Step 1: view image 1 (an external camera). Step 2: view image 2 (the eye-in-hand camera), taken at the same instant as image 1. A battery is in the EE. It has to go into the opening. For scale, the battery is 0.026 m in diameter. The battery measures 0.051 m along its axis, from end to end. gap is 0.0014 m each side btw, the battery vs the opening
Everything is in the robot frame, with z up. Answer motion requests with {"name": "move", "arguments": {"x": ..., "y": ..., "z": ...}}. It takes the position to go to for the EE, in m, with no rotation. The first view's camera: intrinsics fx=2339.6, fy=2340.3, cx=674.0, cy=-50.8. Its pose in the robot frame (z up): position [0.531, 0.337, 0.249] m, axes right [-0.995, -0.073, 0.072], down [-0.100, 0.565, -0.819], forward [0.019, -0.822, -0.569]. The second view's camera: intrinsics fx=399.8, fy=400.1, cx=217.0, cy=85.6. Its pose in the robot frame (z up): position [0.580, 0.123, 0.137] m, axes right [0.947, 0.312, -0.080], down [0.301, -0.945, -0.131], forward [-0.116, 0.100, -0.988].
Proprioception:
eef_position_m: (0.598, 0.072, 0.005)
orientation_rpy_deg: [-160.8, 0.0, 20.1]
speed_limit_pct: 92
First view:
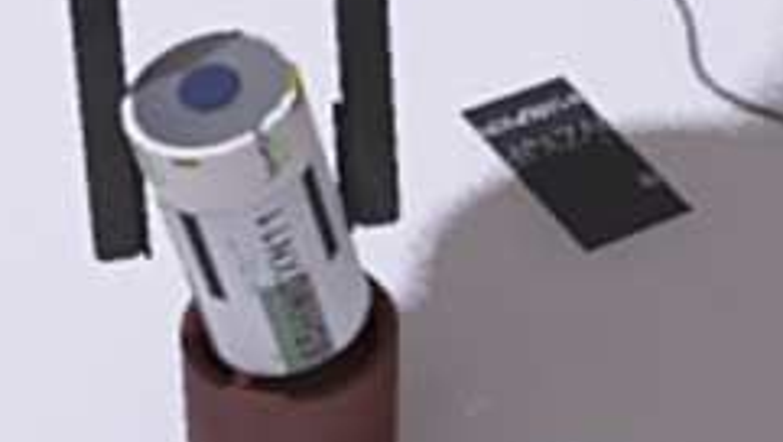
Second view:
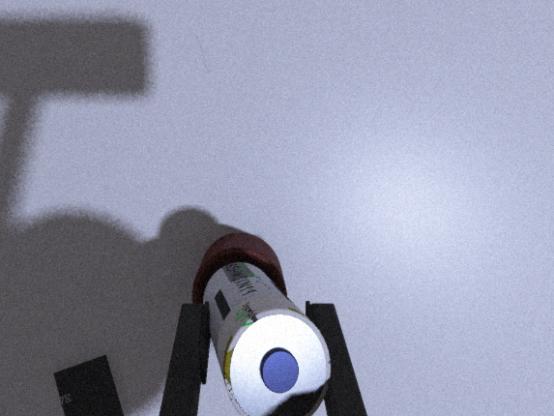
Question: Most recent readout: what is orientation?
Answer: [-160.8, 0.0, 20.1]

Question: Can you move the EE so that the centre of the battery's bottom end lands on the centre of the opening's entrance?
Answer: {"name": "move", "arguments": {"x": 0.598, "y": 0.072, "z": 0.002}}
